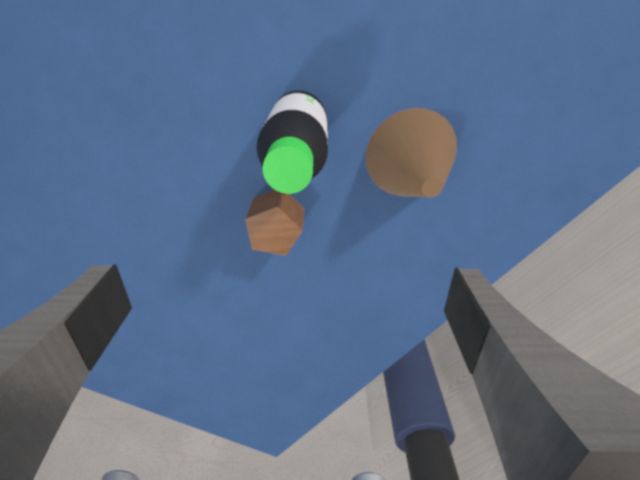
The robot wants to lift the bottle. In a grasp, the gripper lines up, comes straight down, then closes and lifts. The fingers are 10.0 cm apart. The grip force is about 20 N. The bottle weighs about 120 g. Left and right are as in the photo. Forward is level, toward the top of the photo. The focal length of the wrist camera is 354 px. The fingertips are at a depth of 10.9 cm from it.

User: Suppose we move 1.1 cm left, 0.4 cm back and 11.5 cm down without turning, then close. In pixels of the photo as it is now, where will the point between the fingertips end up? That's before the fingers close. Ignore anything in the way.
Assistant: (284, 168)

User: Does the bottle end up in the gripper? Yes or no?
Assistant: Yes

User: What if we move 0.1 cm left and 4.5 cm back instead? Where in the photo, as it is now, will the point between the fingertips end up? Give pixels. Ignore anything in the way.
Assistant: (291, 381)

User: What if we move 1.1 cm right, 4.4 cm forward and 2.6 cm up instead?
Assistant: (321, 193)

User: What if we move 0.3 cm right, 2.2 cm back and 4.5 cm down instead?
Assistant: (303, 261)

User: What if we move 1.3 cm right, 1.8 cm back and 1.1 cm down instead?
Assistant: (327, 305)

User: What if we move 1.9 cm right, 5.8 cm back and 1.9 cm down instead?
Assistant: (339, 361)

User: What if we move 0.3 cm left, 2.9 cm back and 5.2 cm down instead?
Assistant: (291, 265)

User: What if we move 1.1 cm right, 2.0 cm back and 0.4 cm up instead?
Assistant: (322, 341)

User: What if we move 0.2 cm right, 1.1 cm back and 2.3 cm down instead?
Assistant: (299, 270)
